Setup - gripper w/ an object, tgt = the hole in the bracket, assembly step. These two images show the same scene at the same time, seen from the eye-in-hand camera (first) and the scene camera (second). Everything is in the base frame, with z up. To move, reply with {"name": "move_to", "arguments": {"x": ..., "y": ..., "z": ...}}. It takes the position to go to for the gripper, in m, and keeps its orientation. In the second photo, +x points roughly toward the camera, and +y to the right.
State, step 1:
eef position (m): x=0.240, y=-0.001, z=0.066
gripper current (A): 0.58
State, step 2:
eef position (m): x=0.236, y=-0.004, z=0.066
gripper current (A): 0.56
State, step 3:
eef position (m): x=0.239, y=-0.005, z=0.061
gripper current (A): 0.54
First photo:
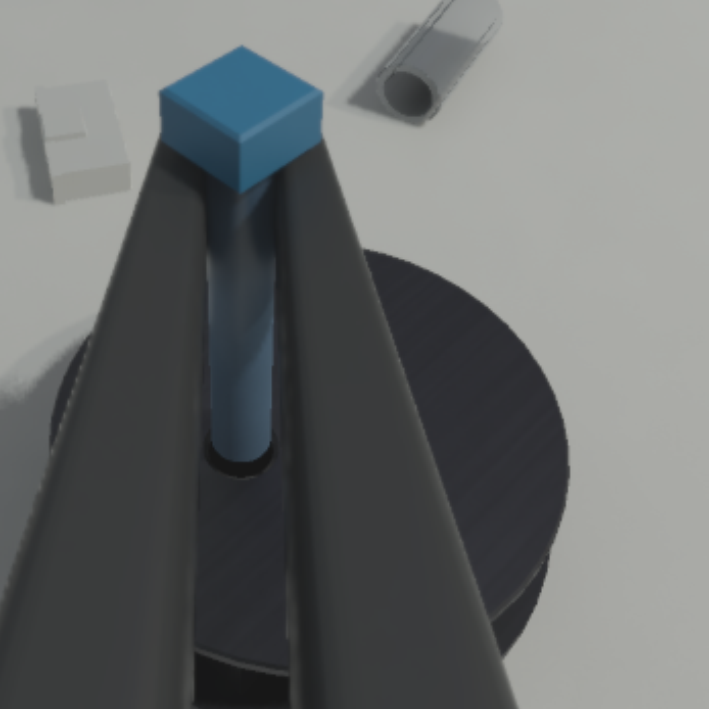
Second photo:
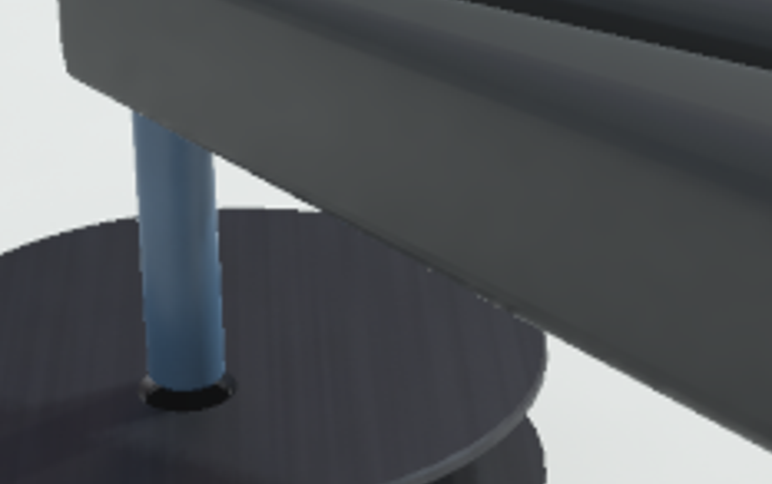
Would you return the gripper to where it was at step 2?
{"name": "move_to", "arguments": {"x": 0.236, "y": -0.004, "z": 0.066}}

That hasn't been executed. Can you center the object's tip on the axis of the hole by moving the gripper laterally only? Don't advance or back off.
{"name": "move_to", "arguments": {"x": 0.239, "y": -0.005, "z": 0.061}}
